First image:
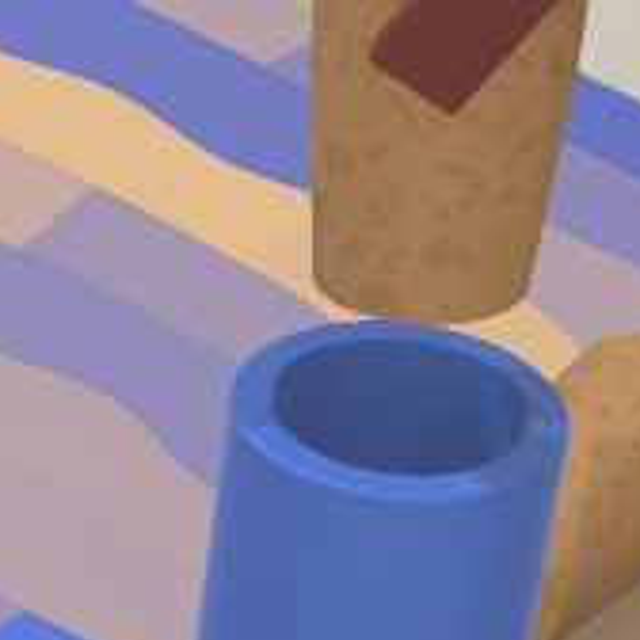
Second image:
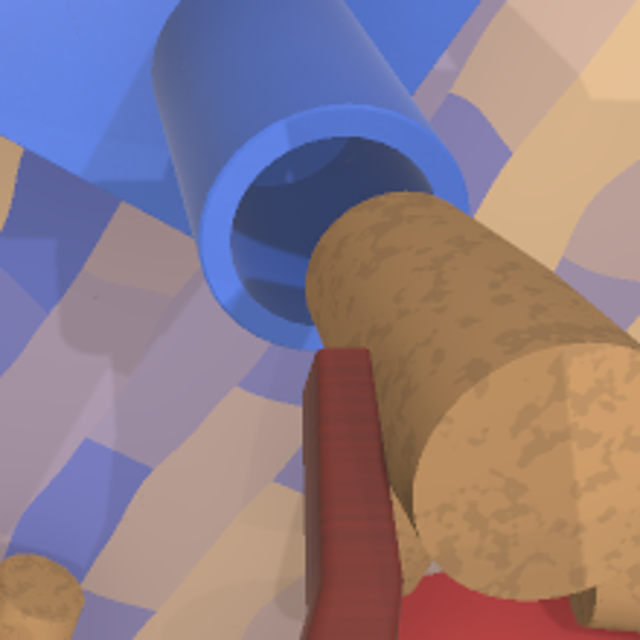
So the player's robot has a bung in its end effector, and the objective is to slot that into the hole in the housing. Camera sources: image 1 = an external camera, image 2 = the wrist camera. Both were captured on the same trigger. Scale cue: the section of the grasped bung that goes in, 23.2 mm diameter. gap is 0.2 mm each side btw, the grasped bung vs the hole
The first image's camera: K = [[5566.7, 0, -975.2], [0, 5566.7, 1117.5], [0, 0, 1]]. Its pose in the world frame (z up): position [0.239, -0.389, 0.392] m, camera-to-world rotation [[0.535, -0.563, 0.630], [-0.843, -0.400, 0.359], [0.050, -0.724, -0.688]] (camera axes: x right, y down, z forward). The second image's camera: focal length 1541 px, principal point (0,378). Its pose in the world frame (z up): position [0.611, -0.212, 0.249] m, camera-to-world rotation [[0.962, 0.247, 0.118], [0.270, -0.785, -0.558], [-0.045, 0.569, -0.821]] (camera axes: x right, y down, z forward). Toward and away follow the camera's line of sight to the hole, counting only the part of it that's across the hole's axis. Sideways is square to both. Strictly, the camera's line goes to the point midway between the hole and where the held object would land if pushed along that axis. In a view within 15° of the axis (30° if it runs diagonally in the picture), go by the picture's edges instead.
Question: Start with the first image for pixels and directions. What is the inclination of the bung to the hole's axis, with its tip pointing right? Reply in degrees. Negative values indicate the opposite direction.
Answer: 3

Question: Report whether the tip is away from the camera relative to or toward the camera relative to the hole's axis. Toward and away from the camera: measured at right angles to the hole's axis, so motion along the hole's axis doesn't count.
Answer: Away

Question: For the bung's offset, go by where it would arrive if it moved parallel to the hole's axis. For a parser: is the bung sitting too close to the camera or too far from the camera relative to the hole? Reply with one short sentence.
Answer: It is too far from the camera.

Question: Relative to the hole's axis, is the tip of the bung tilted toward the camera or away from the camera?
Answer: Toward

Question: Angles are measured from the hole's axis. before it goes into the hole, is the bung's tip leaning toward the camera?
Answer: yes
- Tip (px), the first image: (420,278)
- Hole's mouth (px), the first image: (399,405)
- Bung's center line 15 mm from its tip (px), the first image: (436,125)
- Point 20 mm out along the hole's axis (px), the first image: (430,214)
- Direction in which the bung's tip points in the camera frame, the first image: [0.04, 0.83, 0.55]
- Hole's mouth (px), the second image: (334,234)
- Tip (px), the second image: (393,276)
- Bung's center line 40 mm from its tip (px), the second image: (546,462)
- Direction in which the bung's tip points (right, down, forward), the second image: [-0.09, -0.45, 0.89]
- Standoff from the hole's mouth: 11 mm
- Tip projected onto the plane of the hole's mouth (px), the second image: (371,234)
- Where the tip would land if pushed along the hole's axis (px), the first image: (403,382)
